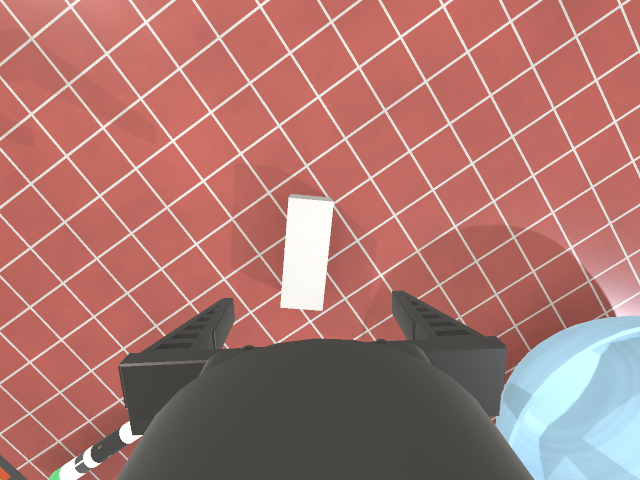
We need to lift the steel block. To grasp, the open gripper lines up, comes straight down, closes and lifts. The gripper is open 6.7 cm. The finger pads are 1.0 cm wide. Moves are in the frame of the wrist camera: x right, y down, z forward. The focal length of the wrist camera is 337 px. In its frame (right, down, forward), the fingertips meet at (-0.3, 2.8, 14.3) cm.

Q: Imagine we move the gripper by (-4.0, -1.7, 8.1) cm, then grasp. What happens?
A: A finger hits the steel block on the way in.
